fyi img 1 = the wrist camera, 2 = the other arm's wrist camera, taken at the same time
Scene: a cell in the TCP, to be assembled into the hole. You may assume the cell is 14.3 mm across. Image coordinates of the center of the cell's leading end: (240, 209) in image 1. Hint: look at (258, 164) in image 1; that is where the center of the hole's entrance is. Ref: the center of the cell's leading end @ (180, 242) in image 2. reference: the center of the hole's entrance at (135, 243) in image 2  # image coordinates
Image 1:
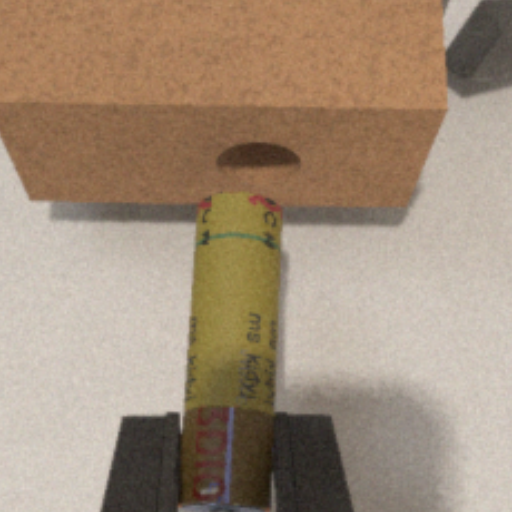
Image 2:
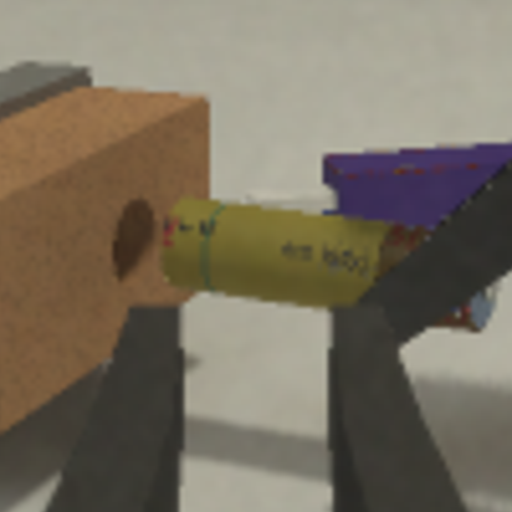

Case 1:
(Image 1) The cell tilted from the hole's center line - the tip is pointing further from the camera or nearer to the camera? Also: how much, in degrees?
0°
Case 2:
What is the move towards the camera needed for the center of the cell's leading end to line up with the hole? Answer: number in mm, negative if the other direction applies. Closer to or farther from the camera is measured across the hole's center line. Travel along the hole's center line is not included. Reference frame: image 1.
-2.3
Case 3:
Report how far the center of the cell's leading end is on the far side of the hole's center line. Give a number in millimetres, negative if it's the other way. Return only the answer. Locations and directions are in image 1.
-2.3
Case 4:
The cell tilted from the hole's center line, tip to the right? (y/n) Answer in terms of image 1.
Yes
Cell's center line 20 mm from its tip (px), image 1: (233, 323)
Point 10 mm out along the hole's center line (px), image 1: (257, 217)
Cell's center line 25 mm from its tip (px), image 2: (327, 262)
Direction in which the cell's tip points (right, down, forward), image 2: [-0.90, -0.10, 0.43]
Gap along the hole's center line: 9.7 mm
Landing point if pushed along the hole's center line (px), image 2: (125, 235)
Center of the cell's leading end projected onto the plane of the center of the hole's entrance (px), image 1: (240, 157)
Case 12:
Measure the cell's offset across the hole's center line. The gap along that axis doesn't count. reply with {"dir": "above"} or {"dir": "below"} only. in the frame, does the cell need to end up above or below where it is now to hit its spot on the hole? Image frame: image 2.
{"dir": "below"}
